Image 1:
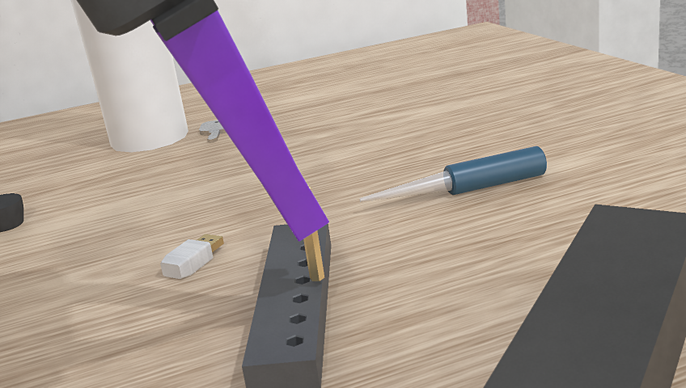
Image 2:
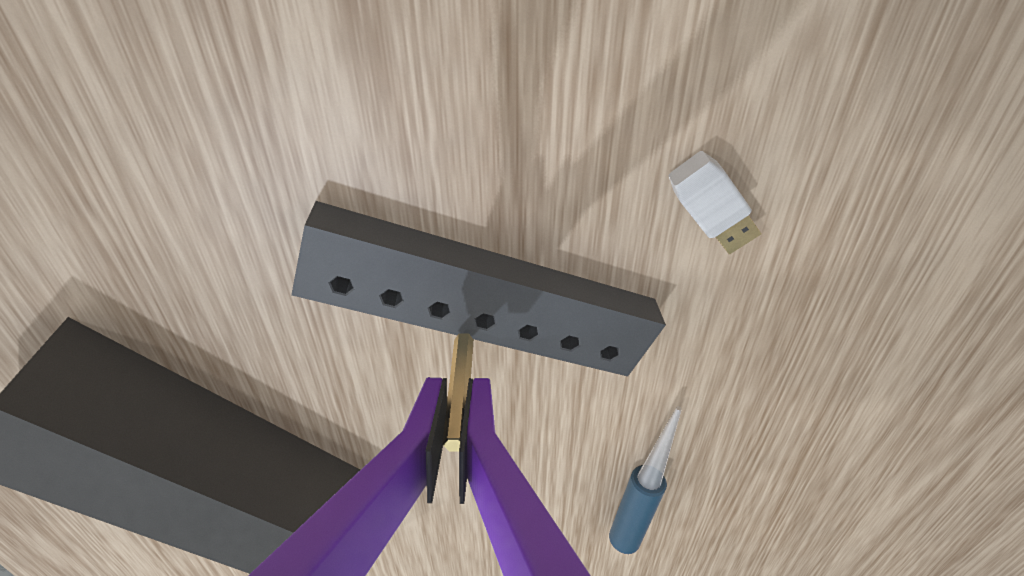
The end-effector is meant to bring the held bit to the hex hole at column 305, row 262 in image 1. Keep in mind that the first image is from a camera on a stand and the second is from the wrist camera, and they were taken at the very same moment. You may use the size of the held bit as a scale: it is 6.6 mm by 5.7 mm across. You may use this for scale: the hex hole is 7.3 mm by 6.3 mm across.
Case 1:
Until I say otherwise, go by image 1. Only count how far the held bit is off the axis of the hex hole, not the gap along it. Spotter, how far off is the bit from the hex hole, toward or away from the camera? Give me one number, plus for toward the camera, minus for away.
+21.9 mm
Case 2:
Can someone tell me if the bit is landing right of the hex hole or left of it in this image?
It's landing right of it.
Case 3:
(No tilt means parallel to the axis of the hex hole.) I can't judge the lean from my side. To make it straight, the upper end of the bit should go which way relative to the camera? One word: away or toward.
away
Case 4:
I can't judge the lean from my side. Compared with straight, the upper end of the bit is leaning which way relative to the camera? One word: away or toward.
toward
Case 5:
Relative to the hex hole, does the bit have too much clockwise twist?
No.
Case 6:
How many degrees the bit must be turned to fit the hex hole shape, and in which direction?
19.9° clockwise
